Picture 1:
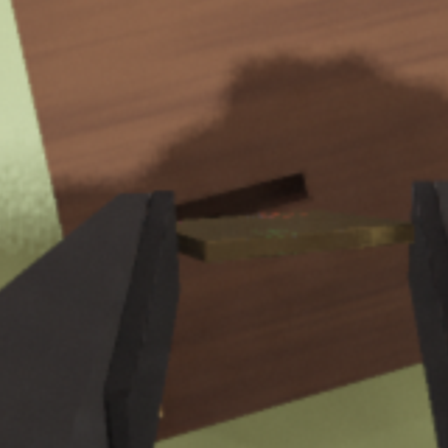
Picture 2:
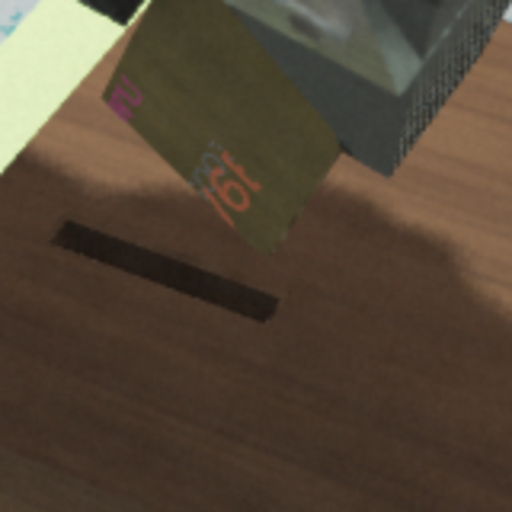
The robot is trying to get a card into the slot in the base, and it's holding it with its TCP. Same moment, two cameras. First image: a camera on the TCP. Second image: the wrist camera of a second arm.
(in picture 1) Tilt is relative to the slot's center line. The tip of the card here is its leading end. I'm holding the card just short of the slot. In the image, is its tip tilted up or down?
Down
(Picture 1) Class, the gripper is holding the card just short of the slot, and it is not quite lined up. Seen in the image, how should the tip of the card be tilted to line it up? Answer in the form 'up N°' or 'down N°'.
up 4°
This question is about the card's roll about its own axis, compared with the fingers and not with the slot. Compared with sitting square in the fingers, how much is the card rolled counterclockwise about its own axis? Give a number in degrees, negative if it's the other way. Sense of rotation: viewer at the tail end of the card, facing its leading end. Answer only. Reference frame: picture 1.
+1
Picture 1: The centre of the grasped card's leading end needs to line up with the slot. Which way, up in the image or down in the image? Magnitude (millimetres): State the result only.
0.3 mm up
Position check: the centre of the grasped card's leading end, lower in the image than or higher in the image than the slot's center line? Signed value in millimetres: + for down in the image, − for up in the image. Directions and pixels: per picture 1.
+0.3
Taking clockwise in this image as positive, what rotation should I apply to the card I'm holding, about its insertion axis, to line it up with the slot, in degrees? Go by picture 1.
-13°
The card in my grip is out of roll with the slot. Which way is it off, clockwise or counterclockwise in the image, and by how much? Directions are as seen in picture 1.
Clockwise, by 13°.
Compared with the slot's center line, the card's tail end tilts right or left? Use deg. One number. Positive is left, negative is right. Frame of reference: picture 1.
-21
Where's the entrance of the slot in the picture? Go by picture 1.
[221, 207]
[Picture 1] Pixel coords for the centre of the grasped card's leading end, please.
[234, 224]
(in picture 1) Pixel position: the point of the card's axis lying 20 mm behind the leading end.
[282, 234]
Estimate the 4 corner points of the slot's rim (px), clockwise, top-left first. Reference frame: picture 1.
[131, 216], [302, 172], [309, 198], [137, 244]
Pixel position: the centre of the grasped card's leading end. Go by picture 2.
[187, 173]
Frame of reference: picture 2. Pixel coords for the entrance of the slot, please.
[163, 265]
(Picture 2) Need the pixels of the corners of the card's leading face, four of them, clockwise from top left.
[99, 98], [113, 90], [277, 249], [264, 259]
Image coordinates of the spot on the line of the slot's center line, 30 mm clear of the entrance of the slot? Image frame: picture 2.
[165, 47]
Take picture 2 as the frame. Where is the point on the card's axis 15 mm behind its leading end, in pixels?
[238, 86]
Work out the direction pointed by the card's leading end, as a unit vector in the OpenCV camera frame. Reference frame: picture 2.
[-0.27, 0.57, 0.77]
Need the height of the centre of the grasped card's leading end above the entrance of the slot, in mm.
15.5
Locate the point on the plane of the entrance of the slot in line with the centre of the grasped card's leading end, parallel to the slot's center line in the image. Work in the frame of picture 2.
[185, 282]
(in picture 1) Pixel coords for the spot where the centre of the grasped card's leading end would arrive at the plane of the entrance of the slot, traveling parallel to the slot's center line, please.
[244, 209]
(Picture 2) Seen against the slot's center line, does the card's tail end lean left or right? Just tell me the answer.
right
